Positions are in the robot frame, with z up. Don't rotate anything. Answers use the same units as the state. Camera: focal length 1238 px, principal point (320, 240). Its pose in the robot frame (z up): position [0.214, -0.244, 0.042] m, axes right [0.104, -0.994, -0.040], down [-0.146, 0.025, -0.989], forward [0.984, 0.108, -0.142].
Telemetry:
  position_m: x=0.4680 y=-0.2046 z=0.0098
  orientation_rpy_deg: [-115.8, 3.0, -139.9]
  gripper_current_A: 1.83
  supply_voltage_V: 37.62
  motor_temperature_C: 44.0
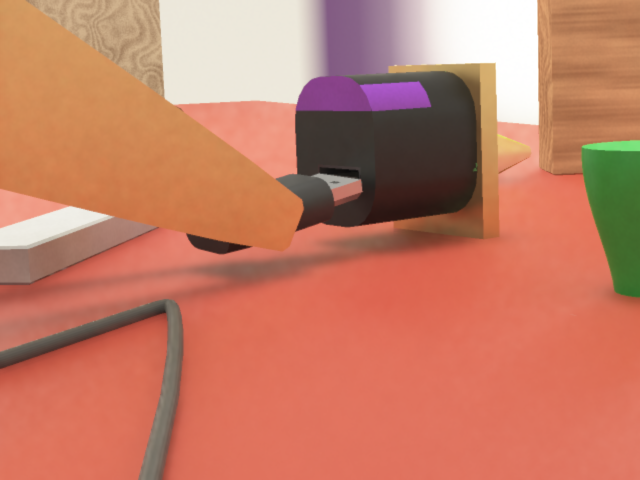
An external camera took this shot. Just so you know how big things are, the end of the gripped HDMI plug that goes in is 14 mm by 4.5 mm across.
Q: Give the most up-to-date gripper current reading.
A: 1.83 A
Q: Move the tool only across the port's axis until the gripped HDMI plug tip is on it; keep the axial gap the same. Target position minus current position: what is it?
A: x=0.0033 y=0.0030 z=0.0010
